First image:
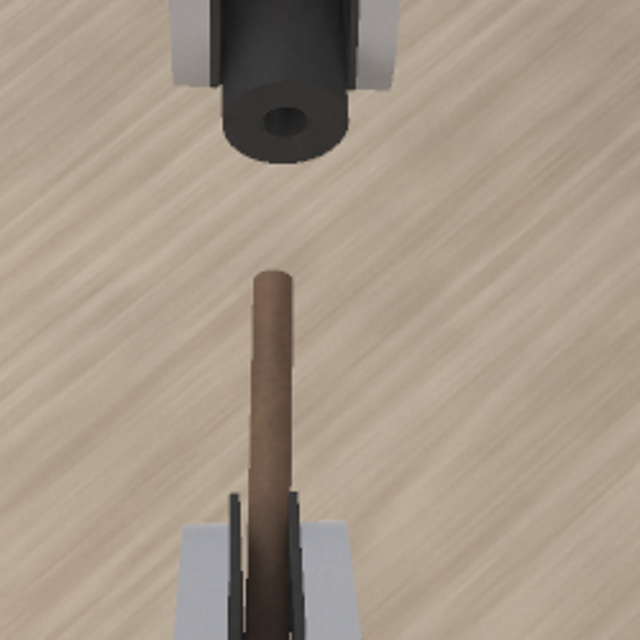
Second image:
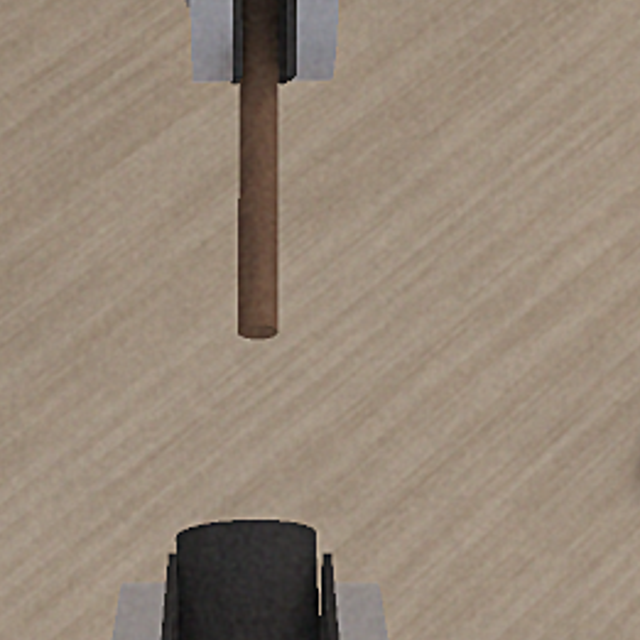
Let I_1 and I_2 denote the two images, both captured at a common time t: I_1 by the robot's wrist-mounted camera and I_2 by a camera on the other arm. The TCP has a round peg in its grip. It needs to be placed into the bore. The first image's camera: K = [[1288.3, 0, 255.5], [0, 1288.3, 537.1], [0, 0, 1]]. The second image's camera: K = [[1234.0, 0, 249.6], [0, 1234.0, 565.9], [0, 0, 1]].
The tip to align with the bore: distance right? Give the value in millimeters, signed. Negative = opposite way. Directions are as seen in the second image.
-2.0
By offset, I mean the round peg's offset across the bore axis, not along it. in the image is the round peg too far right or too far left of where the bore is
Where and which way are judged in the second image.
too far right
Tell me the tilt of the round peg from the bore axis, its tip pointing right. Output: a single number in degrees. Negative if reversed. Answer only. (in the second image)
-2
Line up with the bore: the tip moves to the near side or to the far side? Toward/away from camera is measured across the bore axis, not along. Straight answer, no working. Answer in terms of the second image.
Far side
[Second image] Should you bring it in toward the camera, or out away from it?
Out away from it
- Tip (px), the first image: (273, 280)
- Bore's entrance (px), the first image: (285, 124)
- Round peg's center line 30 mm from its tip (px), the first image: (269, 536)
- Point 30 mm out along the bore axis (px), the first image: (292, 351)
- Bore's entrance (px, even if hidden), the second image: (245, 535)
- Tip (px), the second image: (257, 332)
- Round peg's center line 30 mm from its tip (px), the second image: (258, 79)
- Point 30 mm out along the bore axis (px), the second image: (237, 269)
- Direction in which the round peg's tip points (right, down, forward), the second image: [-0.01, 0.98, -0.19]
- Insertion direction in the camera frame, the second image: [0.03, 0.98, -0.19]
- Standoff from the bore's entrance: 22.0 mm
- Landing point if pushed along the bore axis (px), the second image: (264, 531)
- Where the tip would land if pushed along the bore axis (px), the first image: (269, 116)
